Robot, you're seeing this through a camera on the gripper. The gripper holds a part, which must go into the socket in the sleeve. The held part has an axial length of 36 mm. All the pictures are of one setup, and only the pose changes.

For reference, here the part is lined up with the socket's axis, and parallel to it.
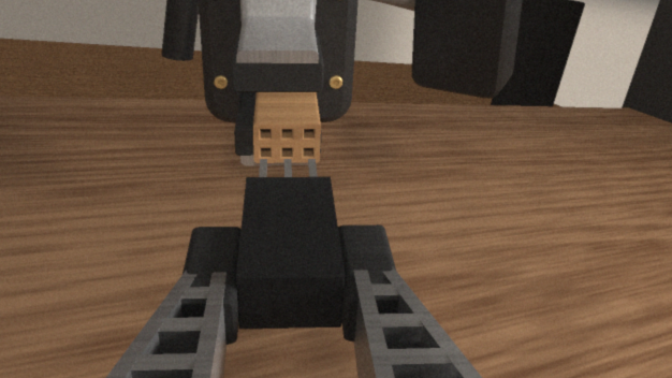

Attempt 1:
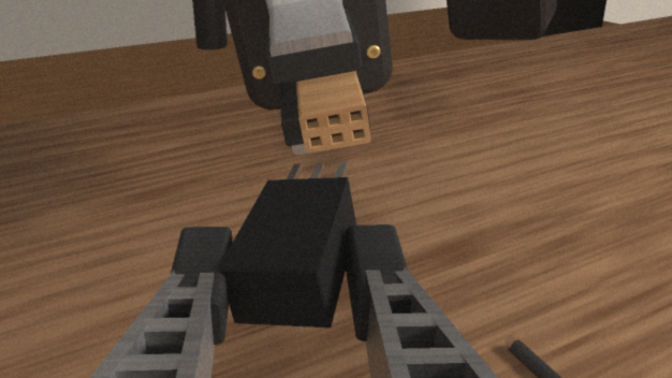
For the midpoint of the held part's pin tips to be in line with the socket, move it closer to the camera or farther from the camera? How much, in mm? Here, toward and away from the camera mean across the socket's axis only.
3 mm closer
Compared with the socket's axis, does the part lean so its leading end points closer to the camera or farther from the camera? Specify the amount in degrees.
7° farther
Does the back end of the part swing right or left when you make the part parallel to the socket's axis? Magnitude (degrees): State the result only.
16° right
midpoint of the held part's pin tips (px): (323, 175)
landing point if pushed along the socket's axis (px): (318, 142)

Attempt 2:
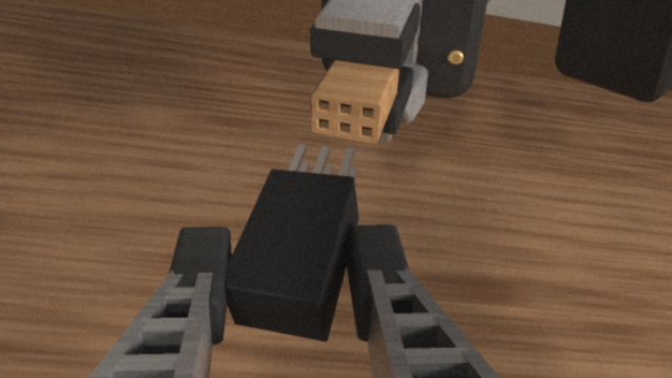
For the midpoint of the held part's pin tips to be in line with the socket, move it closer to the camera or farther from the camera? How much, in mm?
2 mm closer
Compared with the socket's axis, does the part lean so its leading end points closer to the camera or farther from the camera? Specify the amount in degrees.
5° closer
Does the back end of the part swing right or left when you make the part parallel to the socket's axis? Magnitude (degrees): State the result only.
6° left
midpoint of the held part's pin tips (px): (327, 158)
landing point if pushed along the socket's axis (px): (344, 125)

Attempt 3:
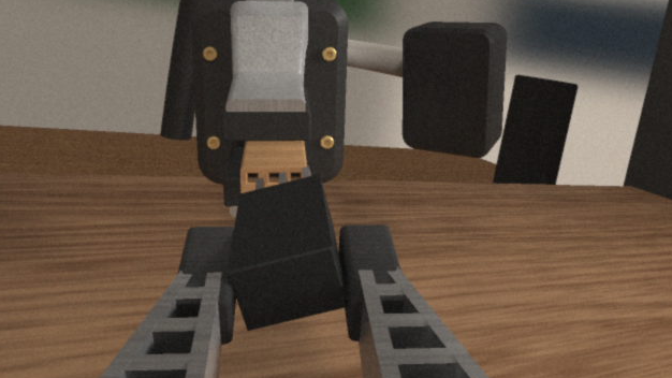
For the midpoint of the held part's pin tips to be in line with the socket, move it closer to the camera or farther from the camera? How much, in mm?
5 mm farther
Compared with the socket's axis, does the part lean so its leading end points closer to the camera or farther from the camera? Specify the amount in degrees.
0°
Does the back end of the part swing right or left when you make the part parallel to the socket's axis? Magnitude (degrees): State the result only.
0°
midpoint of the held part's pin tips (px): (286, 186)
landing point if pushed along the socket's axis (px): (285, 168)

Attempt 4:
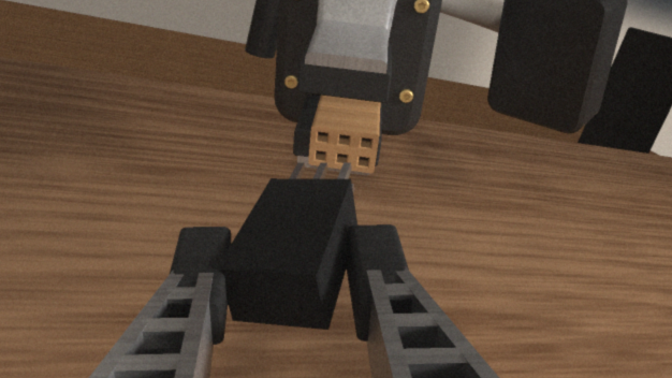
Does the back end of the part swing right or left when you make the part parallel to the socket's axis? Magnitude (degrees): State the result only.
7° right
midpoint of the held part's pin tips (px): (326, 176)
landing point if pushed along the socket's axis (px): (331, 148)

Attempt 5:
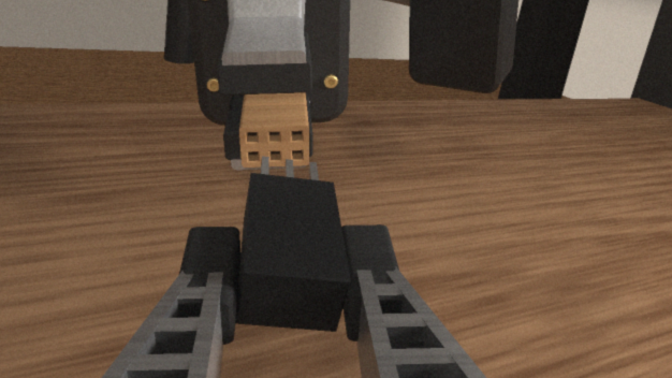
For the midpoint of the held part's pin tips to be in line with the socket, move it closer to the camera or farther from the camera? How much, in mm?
1 mm closer
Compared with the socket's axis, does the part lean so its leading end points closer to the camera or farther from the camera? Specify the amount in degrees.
0°
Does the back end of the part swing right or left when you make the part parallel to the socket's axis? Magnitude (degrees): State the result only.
1° left
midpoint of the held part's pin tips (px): (286, 172)
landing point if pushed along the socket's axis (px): (286, 151)

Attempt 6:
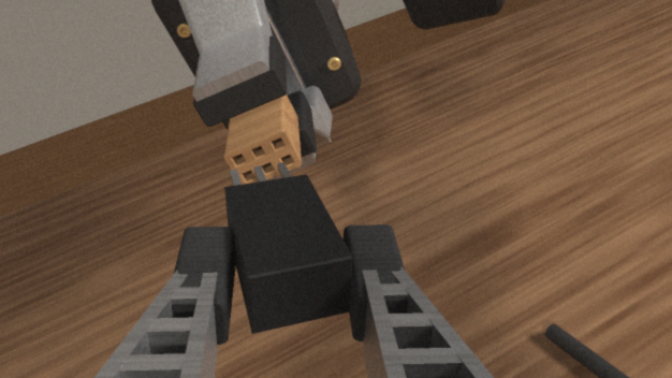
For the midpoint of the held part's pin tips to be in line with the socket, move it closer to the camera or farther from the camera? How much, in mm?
2 mm farther
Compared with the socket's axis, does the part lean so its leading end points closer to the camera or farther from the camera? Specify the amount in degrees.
6° farther
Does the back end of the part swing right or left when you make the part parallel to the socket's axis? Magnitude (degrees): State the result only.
12° left
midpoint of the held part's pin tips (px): (258, 179)
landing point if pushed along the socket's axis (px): (259, 152)

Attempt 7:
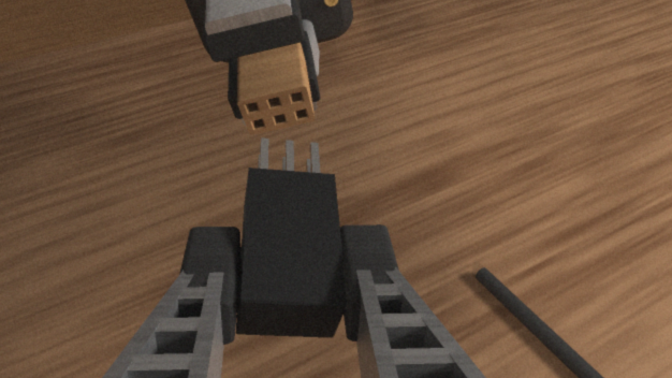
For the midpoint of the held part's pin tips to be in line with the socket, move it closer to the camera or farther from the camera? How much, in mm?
0 mm
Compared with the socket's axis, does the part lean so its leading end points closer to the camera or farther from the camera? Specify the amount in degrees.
3° closer
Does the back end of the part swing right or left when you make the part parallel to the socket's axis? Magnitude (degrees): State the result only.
4° right
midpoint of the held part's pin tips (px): (287, 151)
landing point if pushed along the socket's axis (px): (283, 112)
